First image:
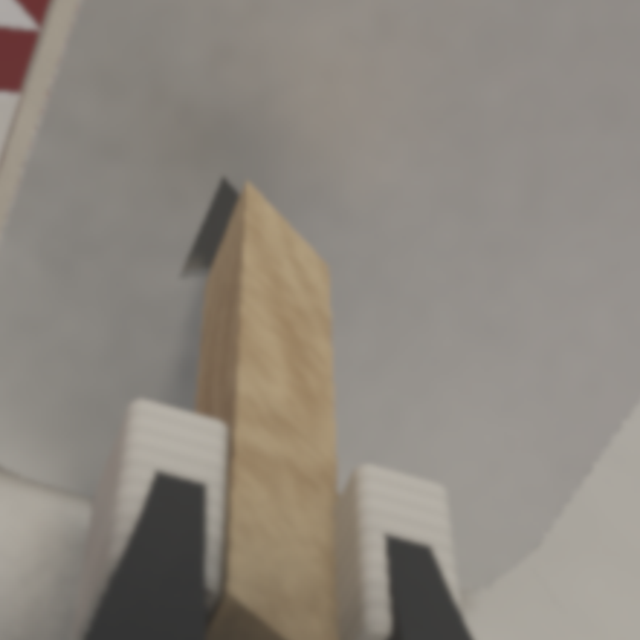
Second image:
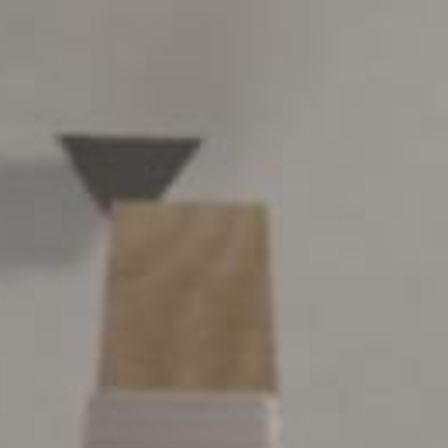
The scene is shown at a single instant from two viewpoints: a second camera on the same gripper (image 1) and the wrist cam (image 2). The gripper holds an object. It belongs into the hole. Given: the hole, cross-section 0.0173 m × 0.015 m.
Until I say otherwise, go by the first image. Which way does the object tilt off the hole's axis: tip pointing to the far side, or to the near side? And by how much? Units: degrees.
2° to the near side
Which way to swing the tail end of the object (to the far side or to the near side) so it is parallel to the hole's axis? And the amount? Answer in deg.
2° to the near side
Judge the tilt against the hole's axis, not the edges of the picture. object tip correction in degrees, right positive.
-3
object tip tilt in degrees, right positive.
3
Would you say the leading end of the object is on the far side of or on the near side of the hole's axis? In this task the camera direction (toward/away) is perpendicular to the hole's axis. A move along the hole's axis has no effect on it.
near side
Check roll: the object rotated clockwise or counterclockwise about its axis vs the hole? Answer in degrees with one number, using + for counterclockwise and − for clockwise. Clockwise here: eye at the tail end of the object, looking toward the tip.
3
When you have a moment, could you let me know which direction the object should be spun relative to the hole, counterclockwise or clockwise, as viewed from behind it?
Clockwise
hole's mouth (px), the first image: (233, 239)
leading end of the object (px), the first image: (260, 244)
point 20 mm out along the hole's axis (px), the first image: (236, 316)
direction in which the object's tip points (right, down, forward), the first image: [0.01, -0.65, 0.76]
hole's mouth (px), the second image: (126, 175)
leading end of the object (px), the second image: (188, 240)
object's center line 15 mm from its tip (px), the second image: (187, 318)
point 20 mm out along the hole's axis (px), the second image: (130, 275)
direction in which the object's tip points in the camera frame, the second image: [0.01, -0.65, 0.76]
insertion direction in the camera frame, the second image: [-0.05, -0.67, 0.74]
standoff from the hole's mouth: 11.6 mm
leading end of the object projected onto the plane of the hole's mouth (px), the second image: (184, 184)
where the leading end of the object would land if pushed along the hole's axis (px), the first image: (257, 202)
